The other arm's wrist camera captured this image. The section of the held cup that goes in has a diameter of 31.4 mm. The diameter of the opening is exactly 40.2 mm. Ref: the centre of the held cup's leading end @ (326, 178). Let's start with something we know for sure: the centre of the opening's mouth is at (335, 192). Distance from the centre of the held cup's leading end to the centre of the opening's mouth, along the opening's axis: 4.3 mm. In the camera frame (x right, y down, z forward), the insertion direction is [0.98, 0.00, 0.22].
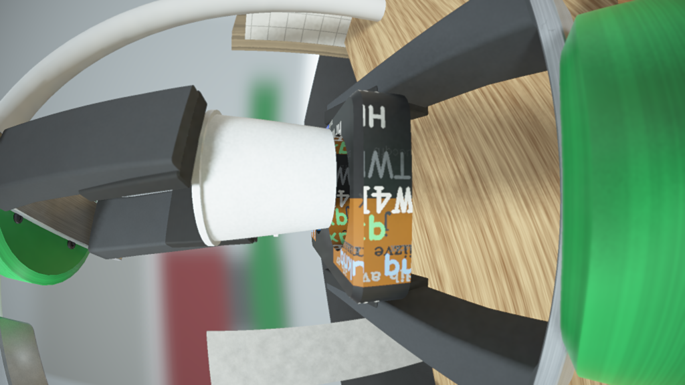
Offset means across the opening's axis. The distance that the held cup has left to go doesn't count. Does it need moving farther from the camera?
Yes.

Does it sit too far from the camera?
No.
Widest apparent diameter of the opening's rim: 117 px
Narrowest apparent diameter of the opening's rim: 23 px
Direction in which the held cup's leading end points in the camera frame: [0.98, 0.00, 0.22]
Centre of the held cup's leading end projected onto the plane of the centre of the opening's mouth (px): (339, 178)
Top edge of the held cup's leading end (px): (327, 130)

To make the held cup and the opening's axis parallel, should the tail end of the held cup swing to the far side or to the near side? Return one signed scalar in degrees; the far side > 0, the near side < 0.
0

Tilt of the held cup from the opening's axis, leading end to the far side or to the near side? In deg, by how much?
0 degrees
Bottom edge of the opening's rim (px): (335, 249)
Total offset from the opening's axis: 8 mm
